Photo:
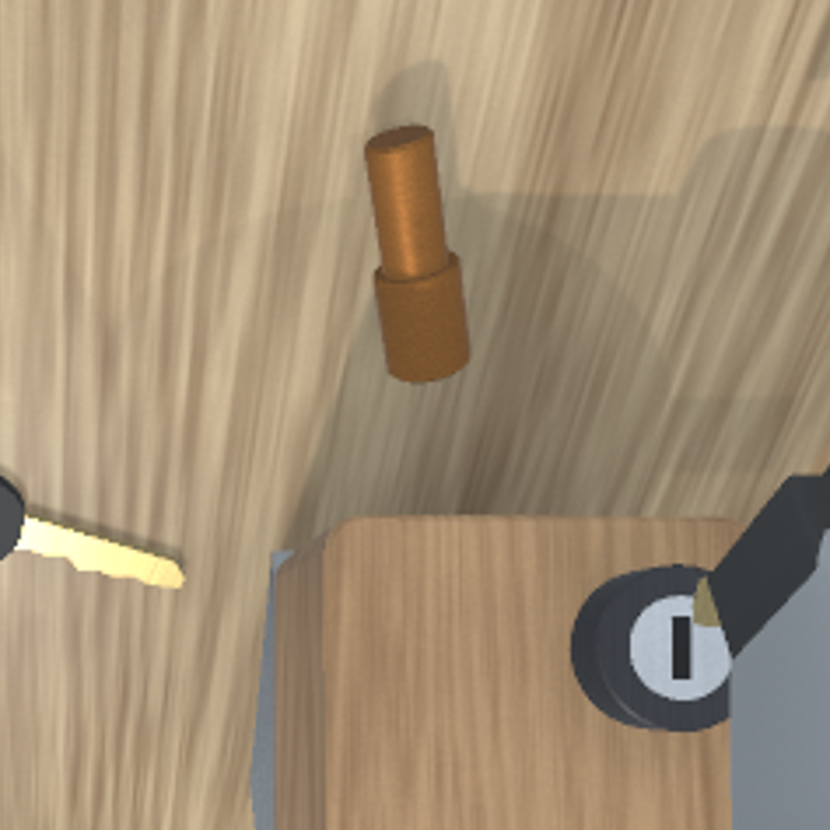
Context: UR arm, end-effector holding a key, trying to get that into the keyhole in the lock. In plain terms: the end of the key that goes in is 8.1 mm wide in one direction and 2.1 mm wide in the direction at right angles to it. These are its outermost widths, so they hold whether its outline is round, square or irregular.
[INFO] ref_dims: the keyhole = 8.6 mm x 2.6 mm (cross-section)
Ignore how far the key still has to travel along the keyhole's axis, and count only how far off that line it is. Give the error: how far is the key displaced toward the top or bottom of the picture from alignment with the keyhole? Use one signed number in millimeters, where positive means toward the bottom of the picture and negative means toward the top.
-4.2 mm
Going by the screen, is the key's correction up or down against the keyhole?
The correction is down on the screen.
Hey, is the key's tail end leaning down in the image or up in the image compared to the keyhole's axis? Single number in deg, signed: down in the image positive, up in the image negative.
-6
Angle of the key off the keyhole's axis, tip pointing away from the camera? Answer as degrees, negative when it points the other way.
5
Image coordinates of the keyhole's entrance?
[681, 647]
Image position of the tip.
[701, 614]
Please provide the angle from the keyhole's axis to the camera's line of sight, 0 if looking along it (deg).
26 deg
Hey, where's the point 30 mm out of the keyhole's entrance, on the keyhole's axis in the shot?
[812, 642]
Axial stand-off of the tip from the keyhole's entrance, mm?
6.3 mm
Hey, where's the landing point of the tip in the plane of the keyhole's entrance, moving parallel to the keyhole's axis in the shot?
[678, 616]
